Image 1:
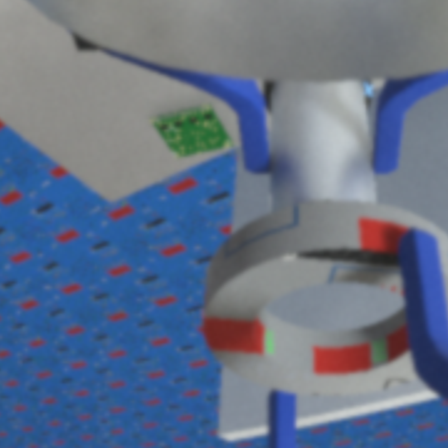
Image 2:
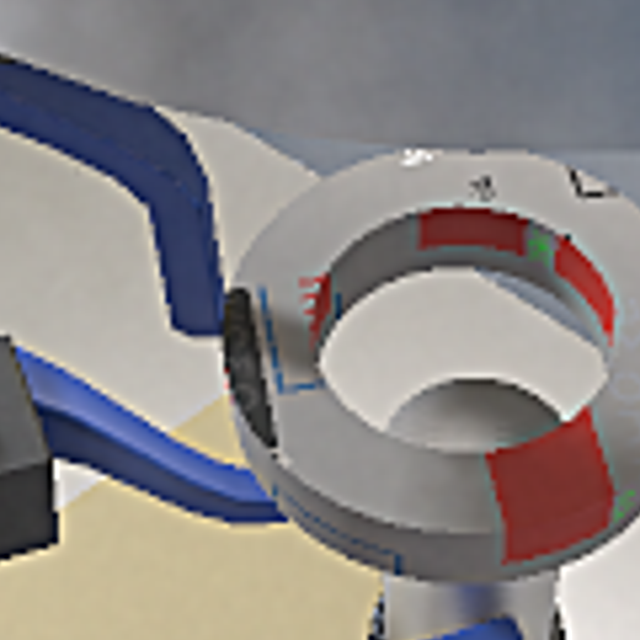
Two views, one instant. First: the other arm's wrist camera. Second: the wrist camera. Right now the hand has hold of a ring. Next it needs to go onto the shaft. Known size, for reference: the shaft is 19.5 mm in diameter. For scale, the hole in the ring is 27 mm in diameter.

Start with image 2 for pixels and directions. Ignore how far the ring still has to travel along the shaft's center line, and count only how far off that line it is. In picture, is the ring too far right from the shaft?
No
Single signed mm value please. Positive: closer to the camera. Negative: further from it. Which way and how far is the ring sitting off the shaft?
-1
